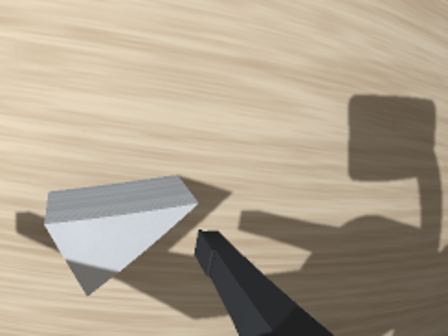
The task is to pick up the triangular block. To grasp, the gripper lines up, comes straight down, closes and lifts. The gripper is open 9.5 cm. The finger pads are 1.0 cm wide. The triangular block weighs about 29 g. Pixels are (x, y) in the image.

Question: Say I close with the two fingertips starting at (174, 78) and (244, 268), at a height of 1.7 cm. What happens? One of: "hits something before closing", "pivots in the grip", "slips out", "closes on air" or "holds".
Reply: closes on air
